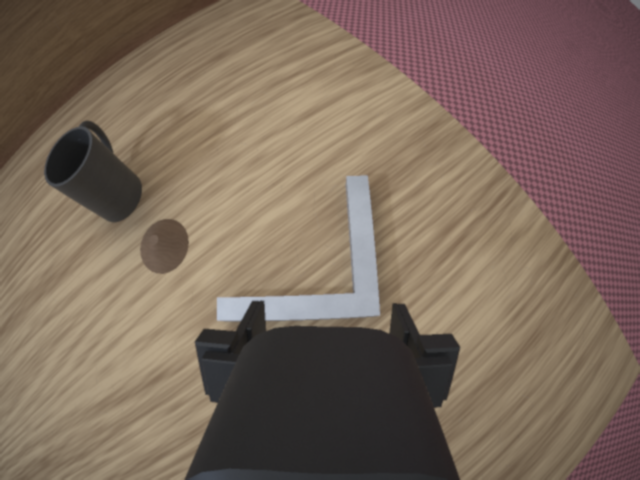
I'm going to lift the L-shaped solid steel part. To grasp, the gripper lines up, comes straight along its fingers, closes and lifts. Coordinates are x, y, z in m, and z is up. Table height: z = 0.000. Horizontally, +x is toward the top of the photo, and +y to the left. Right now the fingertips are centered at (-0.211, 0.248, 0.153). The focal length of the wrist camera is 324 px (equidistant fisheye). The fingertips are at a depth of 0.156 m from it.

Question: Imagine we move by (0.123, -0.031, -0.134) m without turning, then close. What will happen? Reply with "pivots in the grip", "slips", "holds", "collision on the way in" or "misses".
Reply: pivots in the grip

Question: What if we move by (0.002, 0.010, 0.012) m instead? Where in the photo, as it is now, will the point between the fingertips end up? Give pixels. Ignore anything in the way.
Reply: (306, 313)

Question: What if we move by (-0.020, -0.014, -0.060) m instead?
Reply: (349, 351)

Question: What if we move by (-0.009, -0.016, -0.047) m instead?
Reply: (353, 335)

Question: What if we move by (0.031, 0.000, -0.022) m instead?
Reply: (327, 266)

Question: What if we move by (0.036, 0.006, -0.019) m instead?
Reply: (316, 256)

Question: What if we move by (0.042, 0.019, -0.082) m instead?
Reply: (303, 268)

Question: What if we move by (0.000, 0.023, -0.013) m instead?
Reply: (284, 320)

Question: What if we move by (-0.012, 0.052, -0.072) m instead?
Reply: (255, 338)
